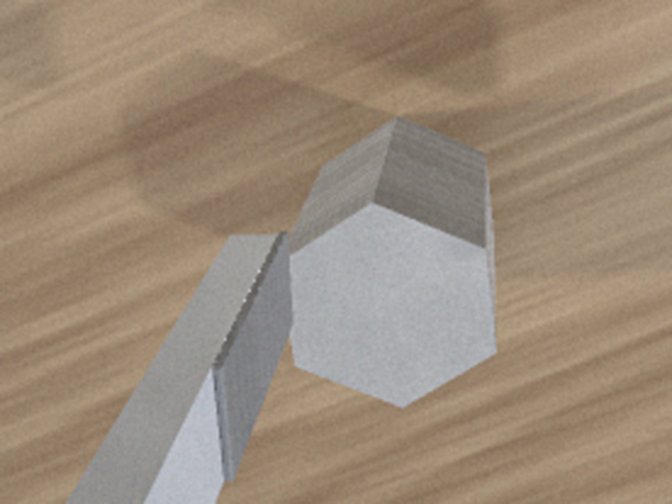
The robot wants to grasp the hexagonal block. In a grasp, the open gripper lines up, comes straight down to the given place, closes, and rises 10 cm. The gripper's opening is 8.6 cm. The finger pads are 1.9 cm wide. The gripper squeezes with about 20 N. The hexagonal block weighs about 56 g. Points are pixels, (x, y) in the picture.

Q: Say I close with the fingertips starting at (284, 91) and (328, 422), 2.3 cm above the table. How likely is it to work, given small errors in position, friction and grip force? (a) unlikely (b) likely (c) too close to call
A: c
